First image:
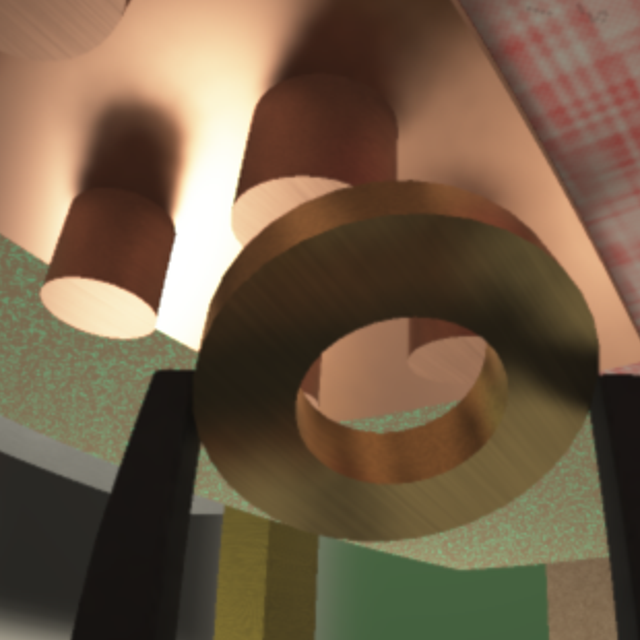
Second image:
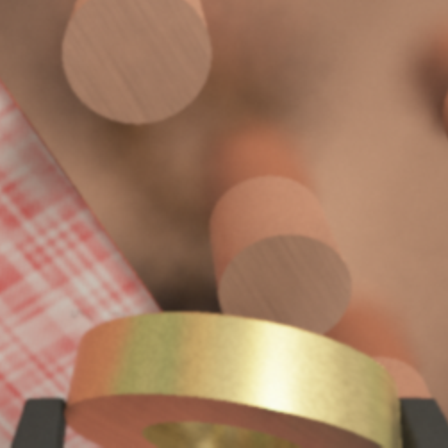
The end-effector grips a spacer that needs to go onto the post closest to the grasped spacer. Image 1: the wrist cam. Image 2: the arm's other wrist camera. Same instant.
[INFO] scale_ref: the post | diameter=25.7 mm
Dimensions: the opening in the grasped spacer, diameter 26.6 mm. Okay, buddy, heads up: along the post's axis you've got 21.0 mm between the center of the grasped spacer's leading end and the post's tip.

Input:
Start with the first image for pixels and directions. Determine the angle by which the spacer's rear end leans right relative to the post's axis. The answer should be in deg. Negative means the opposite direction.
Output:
6
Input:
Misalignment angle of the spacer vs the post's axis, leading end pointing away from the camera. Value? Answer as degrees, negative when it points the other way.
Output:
31
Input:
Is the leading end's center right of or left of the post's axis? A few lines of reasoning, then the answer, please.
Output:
Leading end at x=391, y=359, post at x=312, y=230
Gap along the axis ≈ 21.0 mm
Pushed straight on, it lands at x=394, y=233
Its miss has a component of 82.7 px right
Scale that way ≈ 6.51 px/mm
Offset = 82.7 / 6.51 = 12.7 mm
Answer: right
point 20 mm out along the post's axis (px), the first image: x=299, y=349
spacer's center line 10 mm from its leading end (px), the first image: x=403, y=405
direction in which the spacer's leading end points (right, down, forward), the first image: [-0.17, -0.45, 0.88]
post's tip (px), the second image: x=285, y=291
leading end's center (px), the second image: x=232, y=373
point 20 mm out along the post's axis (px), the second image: x=307, y=370
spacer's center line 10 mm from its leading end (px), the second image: x=227, y=441
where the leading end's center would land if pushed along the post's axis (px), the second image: x=219, y=290
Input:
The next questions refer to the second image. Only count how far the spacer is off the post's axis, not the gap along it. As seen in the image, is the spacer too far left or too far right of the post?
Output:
Too far left
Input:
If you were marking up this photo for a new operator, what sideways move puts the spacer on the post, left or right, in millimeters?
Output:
Right, 12.3 mm
